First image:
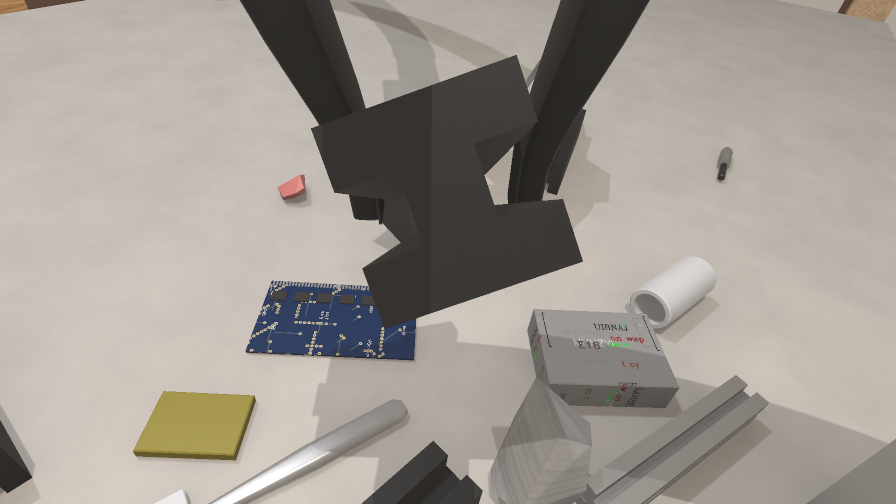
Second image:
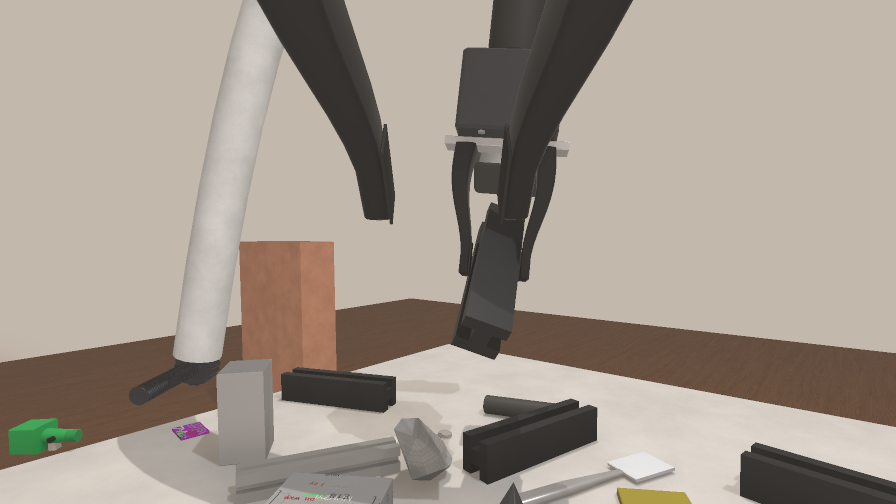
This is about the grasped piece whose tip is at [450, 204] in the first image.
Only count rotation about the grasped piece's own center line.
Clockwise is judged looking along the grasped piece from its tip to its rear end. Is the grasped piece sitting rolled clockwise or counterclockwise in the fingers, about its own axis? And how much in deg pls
Clockwise, 19 degrees

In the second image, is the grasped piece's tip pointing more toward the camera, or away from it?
Toward

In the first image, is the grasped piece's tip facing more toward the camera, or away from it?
Away

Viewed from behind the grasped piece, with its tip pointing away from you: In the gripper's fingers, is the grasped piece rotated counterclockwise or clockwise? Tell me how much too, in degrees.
Counterclockwise, 19 degrees

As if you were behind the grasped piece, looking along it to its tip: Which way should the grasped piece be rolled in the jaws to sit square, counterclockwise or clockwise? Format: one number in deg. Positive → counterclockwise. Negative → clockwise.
-19

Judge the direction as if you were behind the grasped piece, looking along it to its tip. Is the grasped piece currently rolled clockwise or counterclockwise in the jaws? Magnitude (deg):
Counterclockwise, 19 degrees
